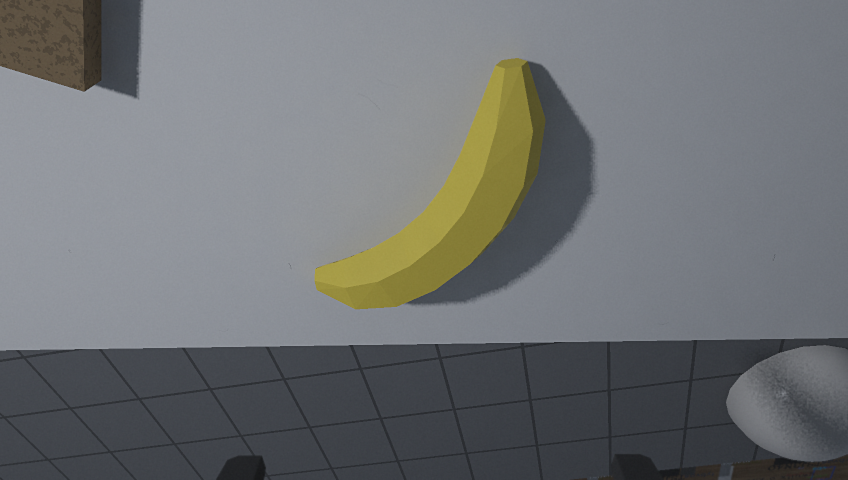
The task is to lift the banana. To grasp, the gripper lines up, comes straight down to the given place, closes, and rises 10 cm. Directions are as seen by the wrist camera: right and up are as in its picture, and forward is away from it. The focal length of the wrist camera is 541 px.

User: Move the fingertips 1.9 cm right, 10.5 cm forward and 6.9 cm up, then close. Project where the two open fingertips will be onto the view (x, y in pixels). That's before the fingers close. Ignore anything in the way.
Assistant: (394, 171) and (566, 168)

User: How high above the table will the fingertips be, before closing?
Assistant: 1.0 cm

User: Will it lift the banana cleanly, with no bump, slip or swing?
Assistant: Yes.

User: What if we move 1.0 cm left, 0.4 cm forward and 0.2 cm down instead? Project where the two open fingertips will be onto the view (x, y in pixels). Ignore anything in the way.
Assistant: (221, 463) and (554, 462)

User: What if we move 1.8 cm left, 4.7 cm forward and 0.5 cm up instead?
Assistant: (250, 375) and (488, 373)
